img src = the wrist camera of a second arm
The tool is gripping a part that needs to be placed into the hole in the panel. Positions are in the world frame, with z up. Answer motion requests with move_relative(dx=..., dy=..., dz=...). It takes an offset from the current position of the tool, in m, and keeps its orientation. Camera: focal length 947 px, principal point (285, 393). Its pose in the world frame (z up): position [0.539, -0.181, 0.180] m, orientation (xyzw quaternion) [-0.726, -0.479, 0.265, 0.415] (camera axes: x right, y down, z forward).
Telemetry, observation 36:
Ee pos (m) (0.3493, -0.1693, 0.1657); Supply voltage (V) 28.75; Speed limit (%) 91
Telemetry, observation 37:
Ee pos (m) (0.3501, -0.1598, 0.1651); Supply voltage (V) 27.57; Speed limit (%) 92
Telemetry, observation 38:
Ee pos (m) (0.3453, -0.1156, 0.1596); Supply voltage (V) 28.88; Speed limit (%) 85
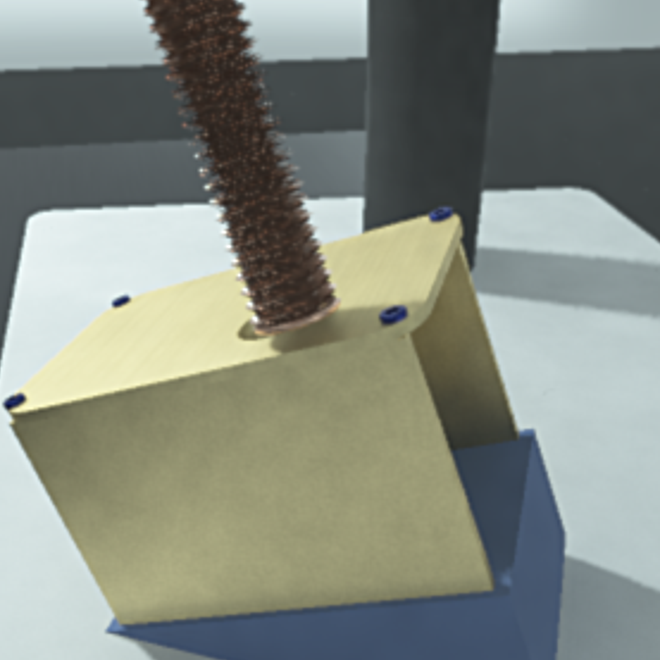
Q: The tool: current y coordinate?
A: -0.1156
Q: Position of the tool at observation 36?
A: (0.3493, -0.1693, 0.1657)
